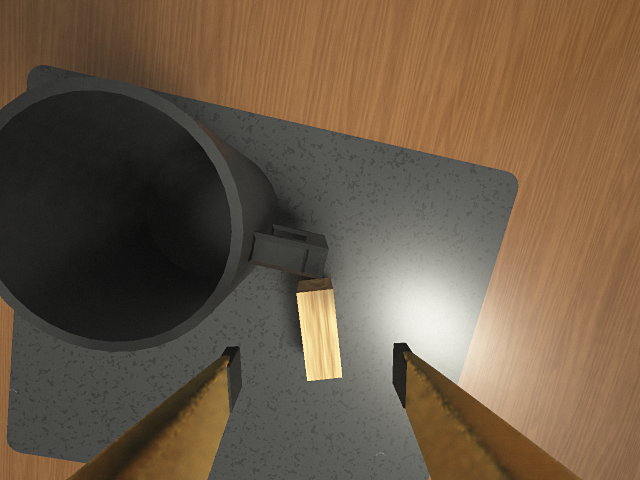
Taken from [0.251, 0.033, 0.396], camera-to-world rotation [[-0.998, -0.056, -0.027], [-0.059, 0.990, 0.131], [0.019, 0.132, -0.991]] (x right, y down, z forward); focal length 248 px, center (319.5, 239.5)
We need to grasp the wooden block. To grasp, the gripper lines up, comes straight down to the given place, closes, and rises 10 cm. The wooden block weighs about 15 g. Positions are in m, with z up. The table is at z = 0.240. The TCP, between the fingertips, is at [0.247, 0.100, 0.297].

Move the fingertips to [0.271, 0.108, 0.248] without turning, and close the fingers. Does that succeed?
No.

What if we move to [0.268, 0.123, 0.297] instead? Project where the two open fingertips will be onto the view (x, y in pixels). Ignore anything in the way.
[192, 413] and [340, 409]

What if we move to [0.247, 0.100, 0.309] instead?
[231, 387] and [402, 383]
